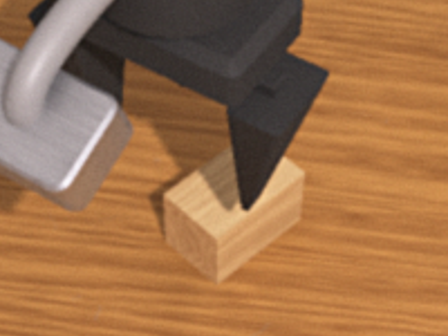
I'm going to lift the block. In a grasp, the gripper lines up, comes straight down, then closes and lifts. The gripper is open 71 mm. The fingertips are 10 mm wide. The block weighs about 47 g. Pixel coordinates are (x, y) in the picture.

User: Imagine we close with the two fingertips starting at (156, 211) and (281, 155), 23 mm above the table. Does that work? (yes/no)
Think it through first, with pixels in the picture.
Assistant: Way in: clear.
The fingers overlap it by 15 mm from their tips.
Width at the pads: 60 mm
Once gripped, the pads press on it about 5° from head-on.
Weight: about 47 g
Center of mass: (233, 207), 14 mm horizontally from the middle of where it's gripped
The pads can hold that.
Answer: yes
